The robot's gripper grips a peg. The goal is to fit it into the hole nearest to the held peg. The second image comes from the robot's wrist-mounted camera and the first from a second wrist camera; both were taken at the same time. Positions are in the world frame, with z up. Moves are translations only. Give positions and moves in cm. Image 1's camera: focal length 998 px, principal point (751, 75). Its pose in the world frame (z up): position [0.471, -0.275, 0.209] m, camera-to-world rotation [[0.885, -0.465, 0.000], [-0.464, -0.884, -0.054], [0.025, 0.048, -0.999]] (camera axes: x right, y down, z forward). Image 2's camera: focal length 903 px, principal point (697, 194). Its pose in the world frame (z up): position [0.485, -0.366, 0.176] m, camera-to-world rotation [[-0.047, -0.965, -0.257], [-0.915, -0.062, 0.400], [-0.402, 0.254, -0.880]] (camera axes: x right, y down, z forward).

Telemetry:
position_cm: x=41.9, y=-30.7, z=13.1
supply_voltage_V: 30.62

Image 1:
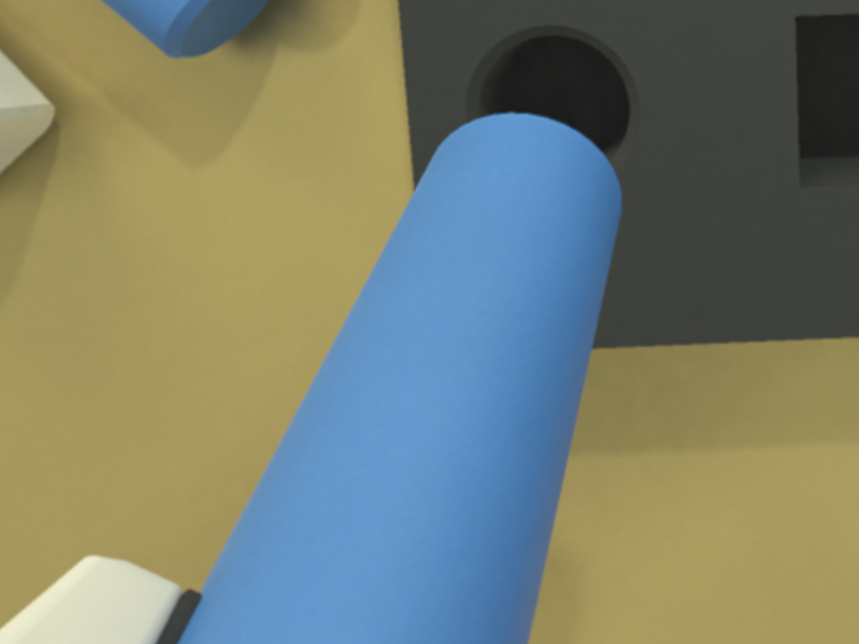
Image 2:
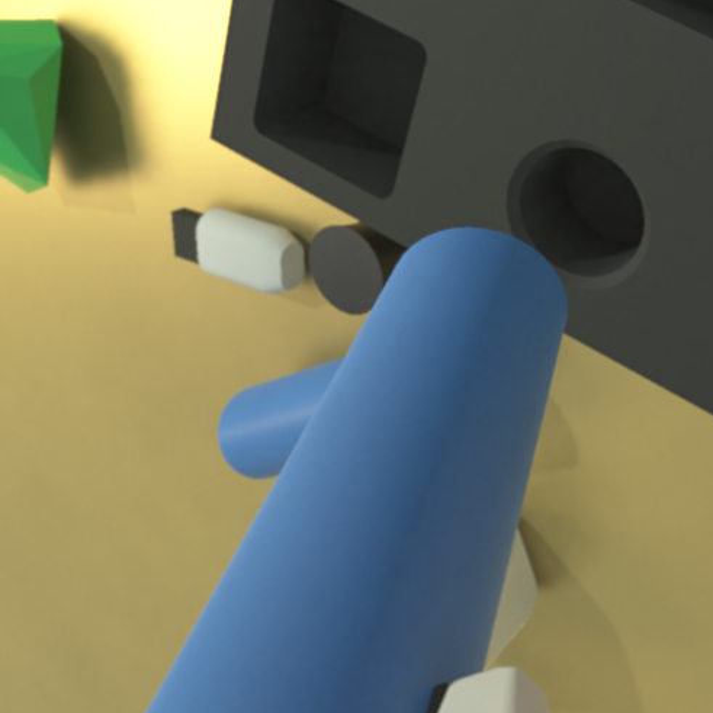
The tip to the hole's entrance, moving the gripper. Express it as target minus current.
x=0.0, y=0.8, z=-4.1
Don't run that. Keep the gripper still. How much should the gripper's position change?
x=0.0, y=0.0, z=0.0
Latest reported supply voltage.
30.62 V
